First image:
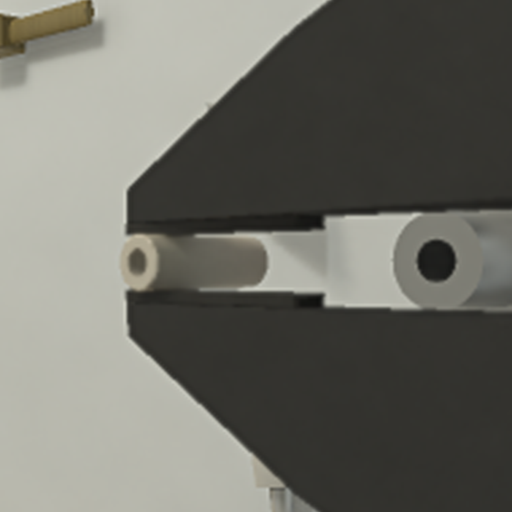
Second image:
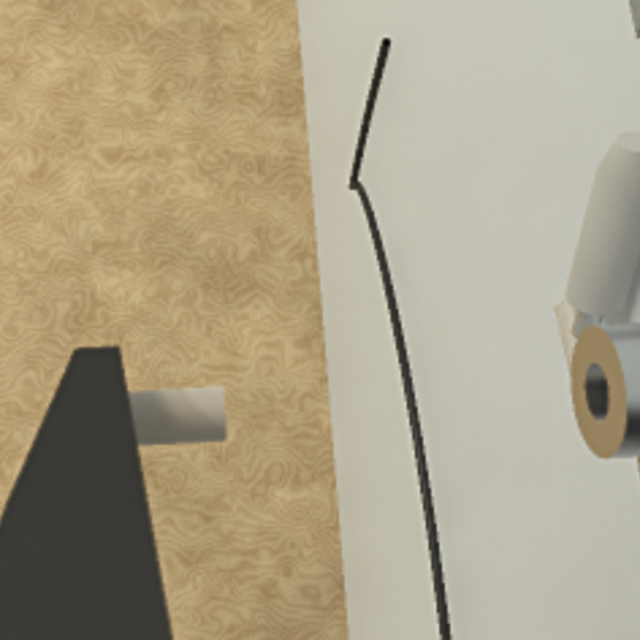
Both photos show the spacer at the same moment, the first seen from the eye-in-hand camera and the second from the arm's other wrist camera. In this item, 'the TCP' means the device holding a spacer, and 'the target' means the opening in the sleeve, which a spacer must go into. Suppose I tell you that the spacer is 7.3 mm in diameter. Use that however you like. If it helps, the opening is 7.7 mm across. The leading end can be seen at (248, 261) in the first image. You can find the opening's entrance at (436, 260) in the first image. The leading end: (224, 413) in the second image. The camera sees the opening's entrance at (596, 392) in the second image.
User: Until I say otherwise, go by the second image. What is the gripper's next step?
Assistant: It's lined up and straight, so guide it straight in.
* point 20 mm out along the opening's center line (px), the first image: (368, 261)
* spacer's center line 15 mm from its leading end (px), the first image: (173, 262)
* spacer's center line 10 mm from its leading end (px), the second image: (149, 417)
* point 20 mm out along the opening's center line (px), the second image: (443, 401)
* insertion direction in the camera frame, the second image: [1.00, -0.06, -0.03]
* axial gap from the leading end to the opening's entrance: 48.9 mm
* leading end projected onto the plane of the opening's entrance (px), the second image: (596, 391)
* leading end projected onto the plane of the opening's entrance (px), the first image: (436, 260)
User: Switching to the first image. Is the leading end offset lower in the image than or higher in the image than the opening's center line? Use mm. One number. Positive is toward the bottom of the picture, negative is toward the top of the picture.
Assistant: 0.0
